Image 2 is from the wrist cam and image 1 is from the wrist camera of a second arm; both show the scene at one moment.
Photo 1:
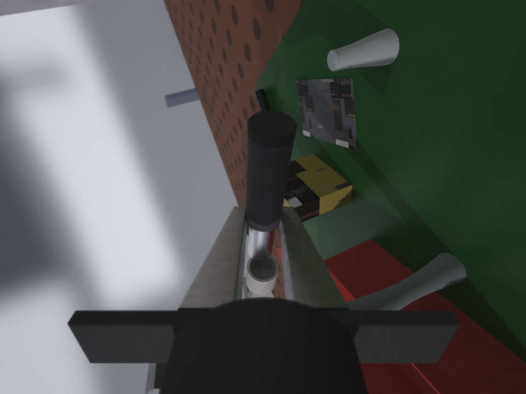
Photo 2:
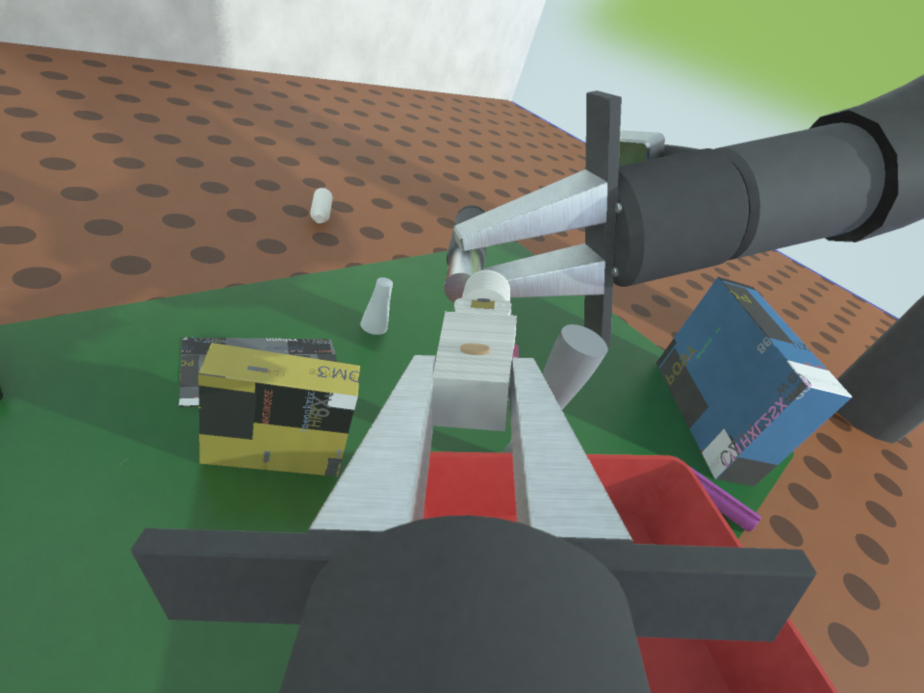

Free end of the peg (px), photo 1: [260, 250]
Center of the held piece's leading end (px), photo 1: [262, 266]
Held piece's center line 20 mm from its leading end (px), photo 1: [260, 280]
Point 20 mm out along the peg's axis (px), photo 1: [258, 265]
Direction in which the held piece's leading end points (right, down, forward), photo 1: [0.08, -0.63, -0.77]
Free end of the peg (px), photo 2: [461, 289]
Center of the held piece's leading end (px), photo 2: [487, 291]
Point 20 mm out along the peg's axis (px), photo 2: [458, 309]
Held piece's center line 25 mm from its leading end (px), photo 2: [483, 316]
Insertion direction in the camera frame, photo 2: [0.06, -0.53, 0.84]
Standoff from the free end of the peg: 0.6 mm
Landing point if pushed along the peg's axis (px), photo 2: [487, 290]
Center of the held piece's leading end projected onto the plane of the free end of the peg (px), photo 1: [263, 266]
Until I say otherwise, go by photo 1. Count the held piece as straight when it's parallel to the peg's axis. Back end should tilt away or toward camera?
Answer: toward
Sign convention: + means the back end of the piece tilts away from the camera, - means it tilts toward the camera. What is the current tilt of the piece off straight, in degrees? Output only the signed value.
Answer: +2
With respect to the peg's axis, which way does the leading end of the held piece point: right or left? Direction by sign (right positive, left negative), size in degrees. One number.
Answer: 1
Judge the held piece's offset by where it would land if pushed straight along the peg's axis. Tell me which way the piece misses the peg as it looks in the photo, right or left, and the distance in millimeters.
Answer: Right, 3.0 millimeters
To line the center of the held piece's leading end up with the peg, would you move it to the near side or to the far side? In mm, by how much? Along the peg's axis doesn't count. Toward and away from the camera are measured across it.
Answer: 11.3 mm to the far side
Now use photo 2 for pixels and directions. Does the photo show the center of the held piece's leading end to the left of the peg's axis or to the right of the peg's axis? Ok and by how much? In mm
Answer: 11.7 mm right
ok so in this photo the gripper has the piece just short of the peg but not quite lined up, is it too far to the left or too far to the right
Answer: too far to the right
